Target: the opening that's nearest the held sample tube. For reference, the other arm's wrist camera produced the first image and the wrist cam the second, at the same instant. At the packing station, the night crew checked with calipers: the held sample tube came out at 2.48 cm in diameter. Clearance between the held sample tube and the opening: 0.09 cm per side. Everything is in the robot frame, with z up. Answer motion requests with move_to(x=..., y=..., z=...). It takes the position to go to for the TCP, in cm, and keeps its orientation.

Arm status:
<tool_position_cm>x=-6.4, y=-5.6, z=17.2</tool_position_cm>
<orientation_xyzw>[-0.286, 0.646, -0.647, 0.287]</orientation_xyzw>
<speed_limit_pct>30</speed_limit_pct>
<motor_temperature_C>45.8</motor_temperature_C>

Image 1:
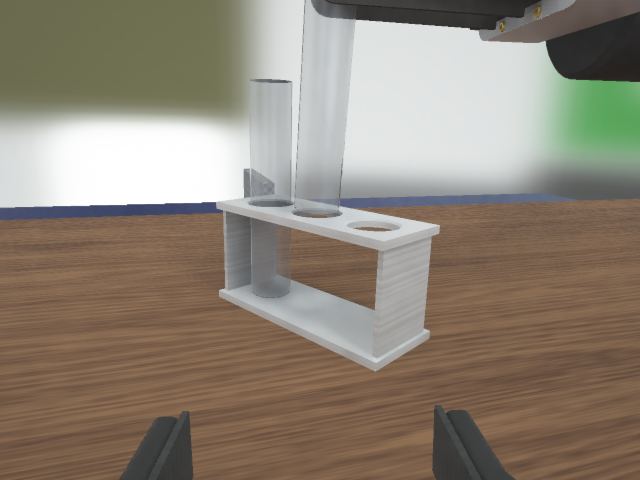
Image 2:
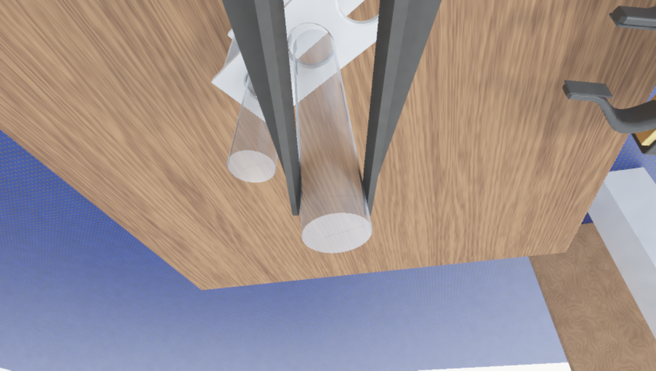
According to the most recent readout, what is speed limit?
30%

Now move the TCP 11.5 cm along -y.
move_to(x=-6.4, y=-17.1, z=17.2)
